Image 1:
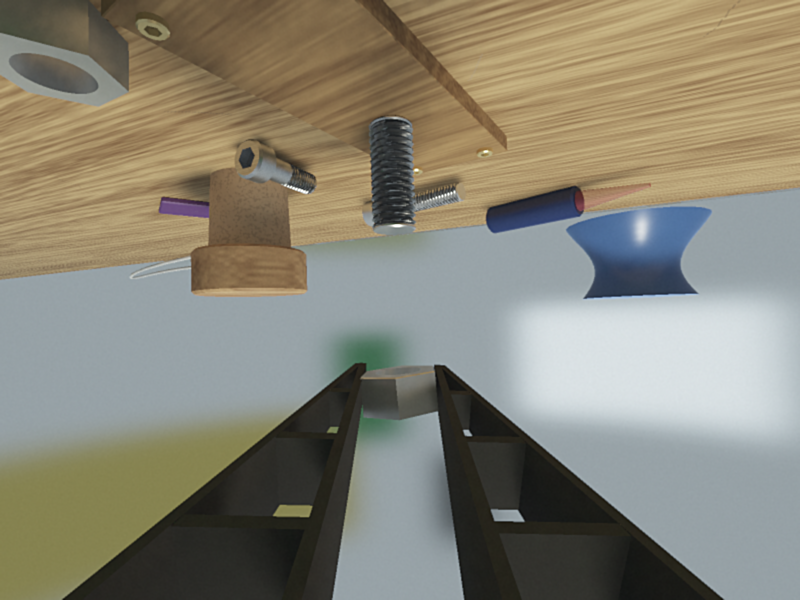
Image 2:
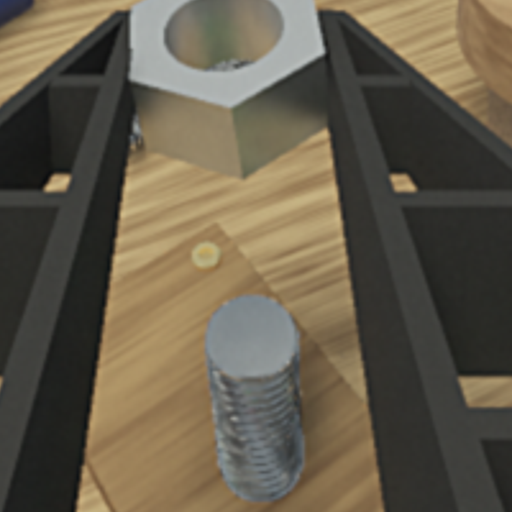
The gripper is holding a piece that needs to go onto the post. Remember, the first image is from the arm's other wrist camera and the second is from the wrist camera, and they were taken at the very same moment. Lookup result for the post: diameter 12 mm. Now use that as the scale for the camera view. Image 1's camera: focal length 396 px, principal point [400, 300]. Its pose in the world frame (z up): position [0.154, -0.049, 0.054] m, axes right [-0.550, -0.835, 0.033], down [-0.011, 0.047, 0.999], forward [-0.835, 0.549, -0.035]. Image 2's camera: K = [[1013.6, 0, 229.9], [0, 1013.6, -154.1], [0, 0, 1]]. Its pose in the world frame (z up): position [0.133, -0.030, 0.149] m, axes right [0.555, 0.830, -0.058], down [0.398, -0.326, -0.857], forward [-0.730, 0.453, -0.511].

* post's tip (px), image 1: [394, 230]
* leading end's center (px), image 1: [398, 371]
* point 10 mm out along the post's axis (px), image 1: [395, 268]
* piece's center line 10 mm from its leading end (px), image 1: [402, 408]
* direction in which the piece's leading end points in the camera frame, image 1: [-0.10, -0.99, 0.04]
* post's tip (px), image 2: [251, 334]
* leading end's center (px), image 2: [235, 100]
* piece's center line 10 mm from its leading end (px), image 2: [223, 30]
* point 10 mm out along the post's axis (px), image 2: [247, 283]
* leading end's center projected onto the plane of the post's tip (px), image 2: [251, 317]
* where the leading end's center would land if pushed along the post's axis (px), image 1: [393, 232]
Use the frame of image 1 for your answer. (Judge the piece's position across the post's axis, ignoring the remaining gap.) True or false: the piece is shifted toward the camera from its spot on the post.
False
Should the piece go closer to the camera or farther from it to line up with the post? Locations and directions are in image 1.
Closer
